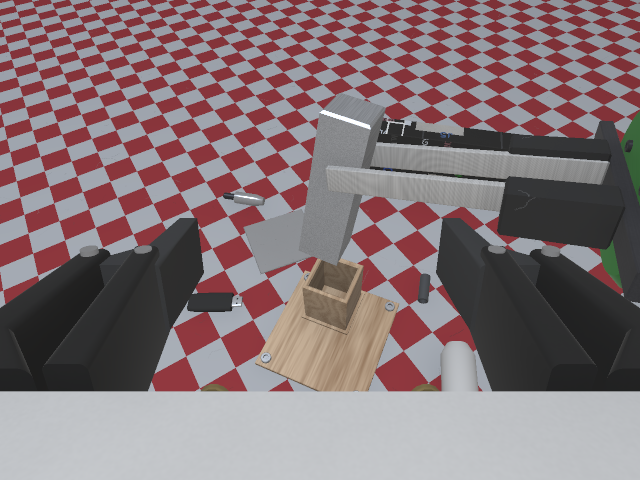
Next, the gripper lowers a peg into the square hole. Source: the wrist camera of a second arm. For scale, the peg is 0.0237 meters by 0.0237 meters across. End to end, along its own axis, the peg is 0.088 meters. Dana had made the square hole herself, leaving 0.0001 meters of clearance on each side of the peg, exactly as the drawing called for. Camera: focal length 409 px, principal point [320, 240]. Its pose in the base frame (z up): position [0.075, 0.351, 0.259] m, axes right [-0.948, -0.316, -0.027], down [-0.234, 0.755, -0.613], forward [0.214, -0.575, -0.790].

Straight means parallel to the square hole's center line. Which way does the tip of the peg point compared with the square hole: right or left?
Left
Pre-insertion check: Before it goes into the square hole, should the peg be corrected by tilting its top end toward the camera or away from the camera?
Its top end should be tilted 8° toward the camera.
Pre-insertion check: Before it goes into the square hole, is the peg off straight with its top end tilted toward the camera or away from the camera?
Its top end is tilted 8° away from the camera.
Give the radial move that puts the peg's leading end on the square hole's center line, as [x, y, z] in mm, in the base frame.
[-6.7, 4.0, 0.0]
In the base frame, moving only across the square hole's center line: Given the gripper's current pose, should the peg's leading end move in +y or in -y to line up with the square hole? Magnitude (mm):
+y, 4.0 mm
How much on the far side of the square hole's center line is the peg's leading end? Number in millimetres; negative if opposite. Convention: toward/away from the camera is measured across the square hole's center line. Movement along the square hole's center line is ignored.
5.9
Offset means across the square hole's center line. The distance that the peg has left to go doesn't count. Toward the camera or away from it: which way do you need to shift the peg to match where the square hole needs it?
Toward
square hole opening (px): [333, 276]
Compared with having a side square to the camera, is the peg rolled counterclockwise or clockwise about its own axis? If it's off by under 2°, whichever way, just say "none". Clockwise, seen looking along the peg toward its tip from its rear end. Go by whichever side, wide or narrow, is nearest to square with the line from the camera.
clockwise
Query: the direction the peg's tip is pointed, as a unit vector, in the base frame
[0.11, 0.19, -0.98]
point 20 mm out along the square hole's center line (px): [333, 257]
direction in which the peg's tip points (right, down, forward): [-0.14, 0.71, 0.69]
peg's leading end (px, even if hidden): [324, 246]
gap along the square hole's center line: 22.7 mm
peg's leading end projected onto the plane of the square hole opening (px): [325, 268]
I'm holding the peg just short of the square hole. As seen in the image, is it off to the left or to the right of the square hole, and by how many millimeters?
To the left, 5.1 mm
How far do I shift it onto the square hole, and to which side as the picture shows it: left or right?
5.1 mm to the right
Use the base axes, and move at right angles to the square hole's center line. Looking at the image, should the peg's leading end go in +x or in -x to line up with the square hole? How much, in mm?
-x, 6.7 mm
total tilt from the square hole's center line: 13°
